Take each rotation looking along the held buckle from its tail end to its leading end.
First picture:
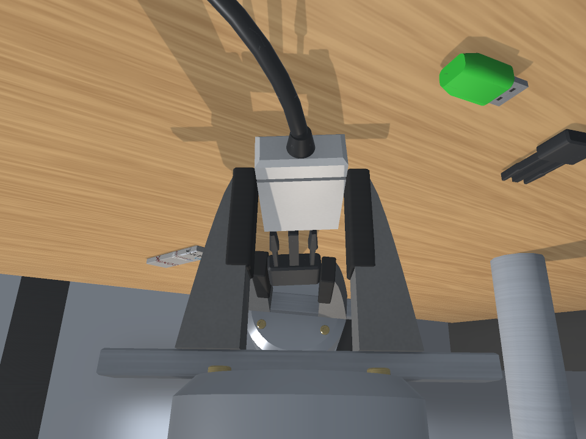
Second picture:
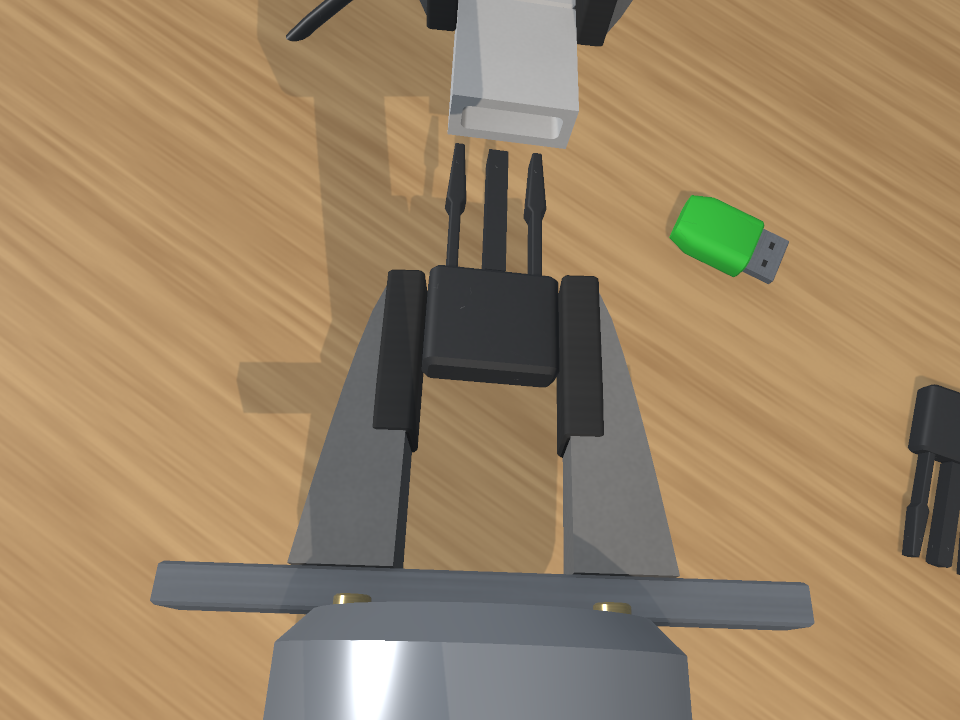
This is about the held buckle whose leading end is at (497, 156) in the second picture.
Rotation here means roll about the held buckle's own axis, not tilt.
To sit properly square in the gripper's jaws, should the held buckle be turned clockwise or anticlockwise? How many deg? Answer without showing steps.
8° anticlockwise

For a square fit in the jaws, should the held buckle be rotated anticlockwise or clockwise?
anticlockwise

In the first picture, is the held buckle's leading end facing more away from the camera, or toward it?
toward
